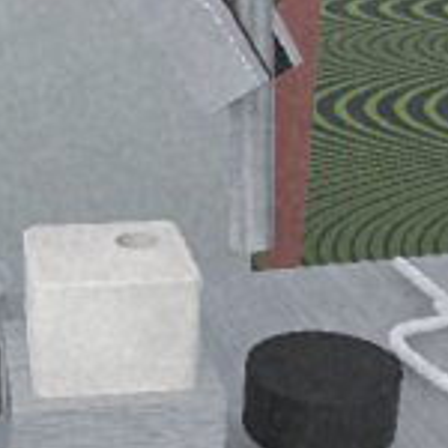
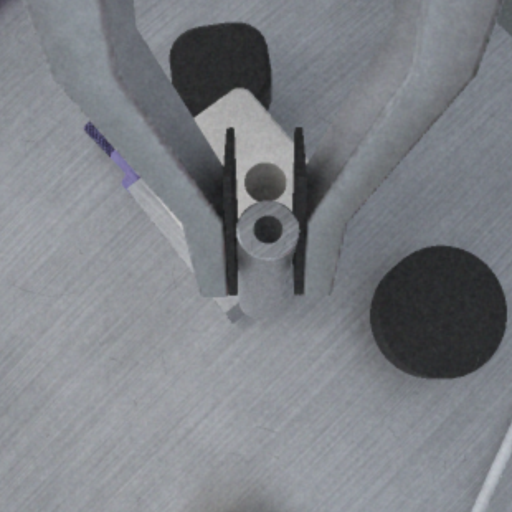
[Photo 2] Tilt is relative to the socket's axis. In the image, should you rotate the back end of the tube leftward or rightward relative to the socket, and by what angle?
Leftward, 2°
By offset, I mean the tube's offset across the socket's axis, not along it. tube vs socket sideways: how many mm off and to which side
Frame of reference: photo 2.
1.5 mm, left
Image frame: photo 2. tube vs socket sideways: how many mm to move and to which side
1.5 mm, right
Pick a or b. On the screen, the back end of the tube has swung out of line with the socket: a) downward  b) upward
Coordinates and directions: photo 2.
b
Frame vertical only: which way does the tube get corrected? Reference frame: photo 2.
Toward the top
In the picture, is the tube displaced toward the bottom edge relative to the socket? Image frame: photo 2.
Yes
